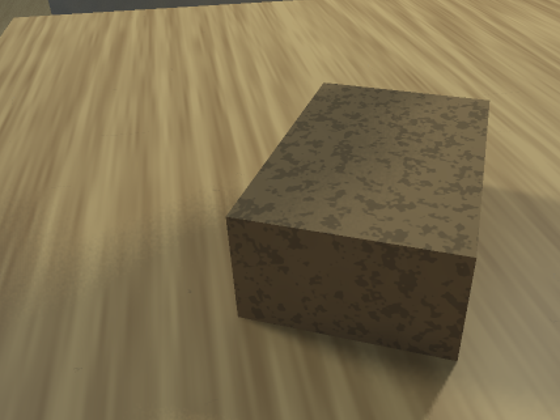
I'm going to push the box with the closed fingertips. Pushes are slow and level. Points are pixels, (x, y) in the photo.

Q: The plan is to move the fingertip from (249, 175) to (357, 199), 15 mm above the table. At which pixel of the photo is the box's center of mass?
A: (378, 196)

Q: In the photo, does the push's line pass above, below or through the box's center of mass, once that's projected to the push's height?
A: Through it

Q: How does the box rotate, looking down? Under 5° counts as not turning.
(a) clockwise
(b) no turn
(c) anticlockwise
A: b
